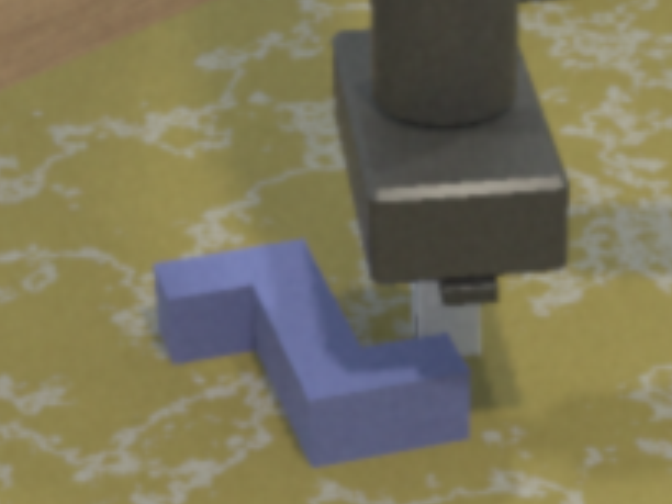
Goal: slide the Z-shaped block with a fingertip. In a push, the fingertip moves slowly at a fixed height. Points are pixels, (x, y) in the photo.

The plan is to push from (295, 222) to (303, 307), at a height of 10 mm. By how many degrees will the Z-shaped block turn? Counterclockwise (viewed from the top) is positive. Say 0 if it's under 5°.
0

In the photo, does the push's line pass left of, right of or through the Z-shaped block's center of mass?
Through it

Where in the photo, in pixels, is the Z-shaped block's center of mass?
(307, 349)

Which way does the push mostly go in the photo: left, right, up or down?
down
